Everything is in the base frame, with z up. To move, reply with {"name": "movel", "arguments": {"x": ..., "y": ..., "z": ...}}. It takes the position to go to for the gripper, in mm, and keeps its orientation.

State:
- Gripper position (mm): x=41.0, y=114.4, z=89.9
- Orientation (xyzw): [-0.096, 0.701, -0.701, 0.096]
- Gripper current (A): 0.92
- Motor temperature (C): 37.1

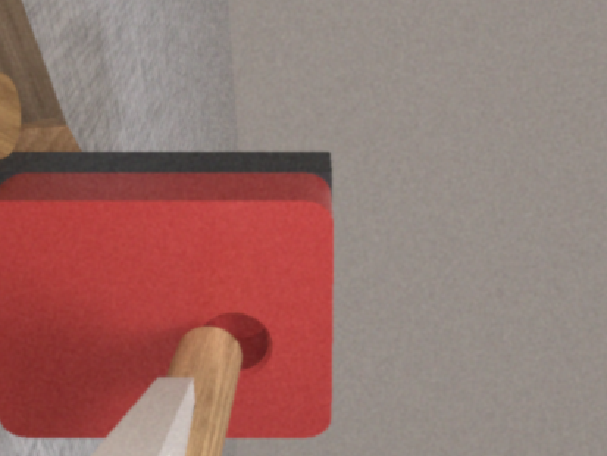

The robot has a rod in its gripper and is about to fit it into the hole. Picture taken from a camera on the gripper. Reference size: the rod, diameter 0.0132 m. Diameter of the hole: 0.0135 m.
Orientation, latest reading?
[-0.096, 0.701, -0.701, 0.096]
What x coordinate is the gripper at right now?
41.0
